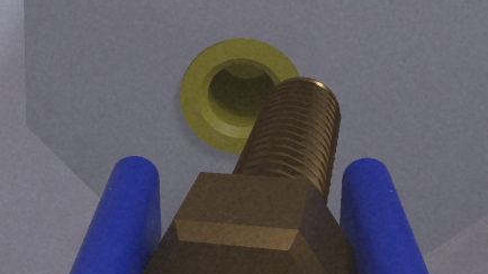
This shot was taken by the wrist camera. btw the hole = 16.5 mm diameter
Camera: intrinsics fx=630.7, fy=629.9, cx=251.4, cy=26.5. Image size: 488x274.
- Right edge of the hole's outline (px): (276, 99)
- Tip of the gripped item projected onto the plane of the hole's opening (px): (298, 77)
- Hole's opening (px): (241, 99)

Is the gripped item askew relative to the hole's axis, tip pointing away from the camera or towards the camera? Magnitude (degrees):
0 degrees
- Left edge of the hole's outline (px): (206, 98)

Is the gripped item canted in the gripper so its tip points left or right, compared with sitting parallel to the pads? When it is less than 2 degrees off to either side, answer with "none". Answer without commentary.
Right

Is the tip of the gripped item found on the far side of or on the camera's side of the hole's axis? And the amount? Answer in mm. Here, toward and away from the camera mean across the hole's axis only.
5.5 mm to the camera's side

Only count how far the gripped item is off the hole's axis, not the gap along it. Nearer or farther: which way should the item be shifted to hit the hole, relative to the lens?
Farther

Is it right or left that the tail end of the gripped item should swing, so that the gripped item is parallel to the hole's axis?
Right

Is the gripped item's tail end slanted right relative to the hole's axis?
No
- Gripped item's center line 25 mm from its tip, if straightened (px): (310, 174)
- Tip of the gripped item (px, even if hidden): (302, 111)
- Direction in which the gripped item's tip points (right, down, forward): [0.20, -0.29, 0.94]
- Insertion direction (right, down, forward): [0.03, -0.30, 0.95]
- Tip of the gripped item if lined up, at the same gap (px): (237, 134)
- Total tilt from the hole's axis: 10 degrees
